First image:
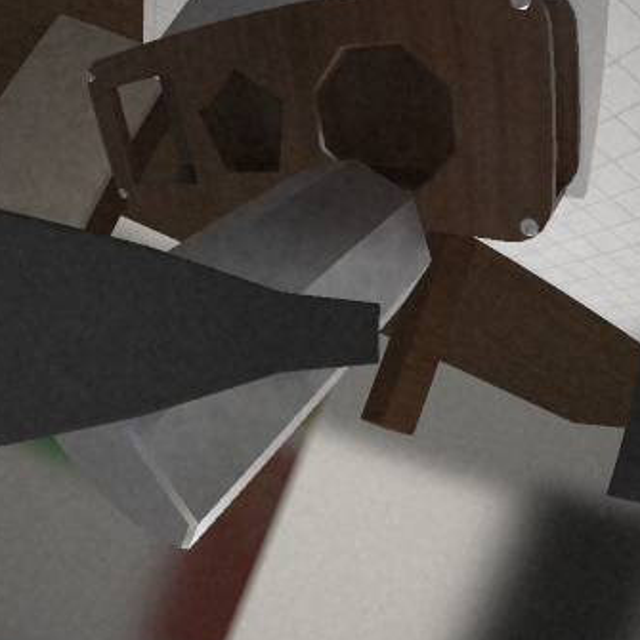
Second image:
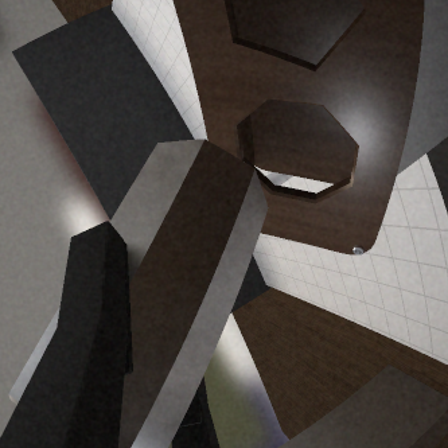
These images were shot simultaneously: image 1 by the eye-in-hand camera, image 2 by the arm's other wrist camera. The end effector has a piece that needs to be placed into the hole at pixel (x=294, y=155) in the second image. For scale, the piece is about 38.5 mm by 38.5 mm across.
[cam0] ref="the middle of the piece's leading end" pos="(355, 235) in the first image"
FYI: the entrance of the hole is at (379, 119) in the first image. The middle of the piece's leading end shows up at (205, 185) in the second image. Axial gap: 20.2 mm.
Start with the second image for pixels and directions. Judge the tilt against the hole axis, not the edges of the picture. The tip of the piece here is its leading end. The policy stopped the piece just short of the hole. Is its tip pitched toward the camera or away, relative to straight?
Its tip is pitched toward the camera.
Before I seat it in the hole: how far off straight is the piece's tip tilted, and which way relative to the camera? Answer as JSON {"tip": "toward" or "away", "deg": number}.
{"tip": "toward", "deg": 2}
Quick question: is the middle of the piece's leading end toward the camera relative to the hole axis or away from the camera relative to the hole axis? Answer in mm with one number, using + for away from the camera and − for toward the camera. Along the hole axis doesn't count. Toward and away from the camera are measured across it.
8.9
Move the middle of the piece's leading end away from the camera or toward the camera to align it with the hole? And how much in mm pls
Toward, 8.9 mm
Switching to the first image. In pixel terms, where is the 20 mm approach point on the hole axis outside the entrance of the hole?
(337, 138)
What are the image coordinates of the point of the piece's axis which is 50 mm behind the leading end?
(222, 348)
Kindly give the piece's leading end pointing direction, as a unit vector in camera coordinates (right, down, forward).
[0.53, -0.53, 0.66]
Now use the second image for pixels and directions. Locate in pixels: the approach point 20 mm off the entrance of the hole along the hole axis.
(283, 197)
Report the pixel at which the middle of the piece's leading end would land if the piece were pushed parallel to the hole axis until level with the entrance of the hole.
(224, 146)
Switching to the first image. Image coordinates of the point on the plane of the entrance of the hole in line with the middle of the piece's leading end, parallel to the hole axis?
(393, 207)
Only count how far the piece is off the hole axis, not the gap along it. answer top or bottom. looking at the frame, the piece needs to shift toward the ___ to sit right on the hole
top
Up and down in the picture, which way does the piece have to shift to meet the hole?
Up
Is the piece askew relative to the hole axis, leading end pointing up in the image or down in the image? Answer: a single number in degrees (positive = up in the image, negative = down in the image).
1
